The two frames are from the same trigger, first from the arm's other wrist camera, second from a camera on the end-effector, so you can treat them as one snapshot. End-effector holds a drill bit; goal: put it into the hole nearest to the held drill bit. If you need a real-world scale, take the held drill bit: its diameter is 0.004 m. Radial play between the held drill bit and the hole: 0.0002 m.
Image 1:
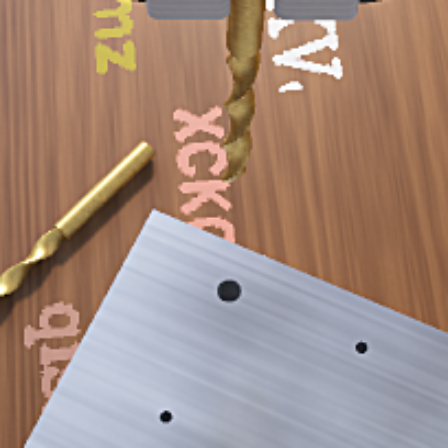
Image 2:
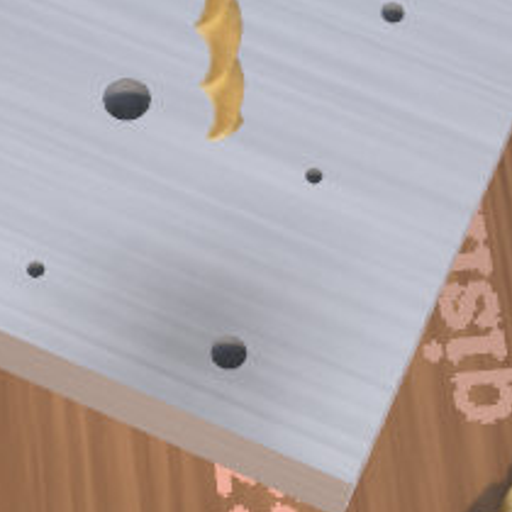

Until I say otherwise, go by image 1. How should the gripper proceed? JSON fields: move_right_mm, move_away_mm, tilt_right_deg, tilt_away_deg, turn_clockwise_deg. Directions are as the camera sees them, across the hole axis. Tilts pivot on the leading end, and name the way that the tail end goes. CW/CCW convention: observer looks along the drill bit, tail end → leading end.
{"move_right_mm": -1.3, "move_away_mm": 3.2, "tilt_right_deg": -3, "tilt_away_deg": 0, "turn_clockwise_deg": 0}
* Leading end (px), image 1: (233, 174)
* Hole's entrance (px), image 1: (229, 290)
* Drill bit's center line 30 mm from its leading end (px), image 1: (243, 50)
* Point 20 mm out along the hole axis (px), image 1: (227, 245)
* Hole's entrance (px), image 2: (228, 352)
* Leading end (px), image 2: (224, 128)
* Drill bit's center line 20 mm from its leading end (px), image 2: (217, 14)
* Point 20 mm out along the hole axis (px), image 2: (232, 288)
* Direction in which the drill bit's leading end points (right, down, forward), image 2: [0.05, 0.37, 0.93]
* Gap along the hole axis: 51 mm
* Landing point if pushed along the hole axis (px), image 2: (217, 327)
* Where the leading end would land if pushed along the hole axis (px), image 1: (236, 307)
